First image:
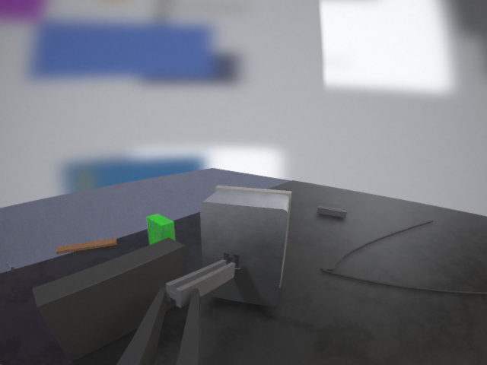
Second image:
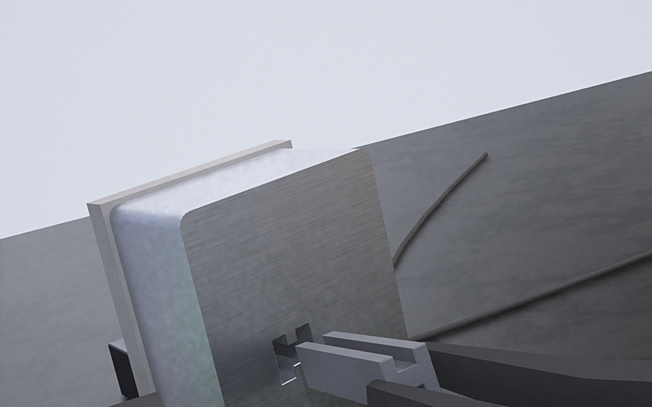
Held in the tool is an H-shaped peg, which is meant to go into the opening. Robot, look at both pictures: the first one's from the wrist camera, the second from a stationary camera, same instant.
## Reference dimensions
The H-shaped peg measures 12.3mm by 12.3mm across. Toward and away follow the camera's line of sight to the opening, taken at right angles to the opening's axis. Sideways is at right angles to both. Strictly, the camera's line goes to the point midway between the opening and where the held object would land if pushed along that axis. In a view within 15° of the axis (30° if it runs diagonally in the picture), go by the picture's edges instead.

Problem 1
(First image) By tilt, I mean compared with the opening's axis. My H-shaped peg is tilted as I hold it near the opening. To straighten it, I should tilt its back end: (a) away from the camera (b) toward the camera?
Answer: a

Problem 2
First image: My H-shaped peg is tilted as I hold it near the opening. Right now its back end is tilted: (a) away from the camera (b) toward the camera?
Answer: b

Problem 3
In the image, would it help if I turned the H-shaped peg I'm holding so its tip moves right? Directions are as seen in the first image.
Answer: No

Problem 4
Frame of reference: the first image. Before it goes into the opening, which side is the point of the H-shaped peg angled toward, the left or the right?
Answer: It's angled toward the right.
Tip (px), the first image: [228, 268]
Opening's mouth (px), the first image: [231, 261]
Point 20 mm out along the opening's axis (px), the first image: [224, 274]
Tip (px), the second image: [320, 358]
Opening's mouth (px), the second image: [295, 353]
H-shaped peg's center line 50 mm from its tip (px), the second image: [388, 373]
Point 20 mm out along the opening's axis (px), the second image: [338, 364]
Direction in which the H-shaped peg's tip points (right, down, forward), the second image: [-0.33, 0.08, 0.94]
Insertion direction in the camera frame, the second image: [-0.62, -0.05, 0.78]
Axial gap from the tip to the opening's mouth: 11.1 mm
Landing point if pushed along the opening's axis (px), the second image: [297, 352]
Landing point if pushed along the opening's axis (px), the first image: [231, 261]
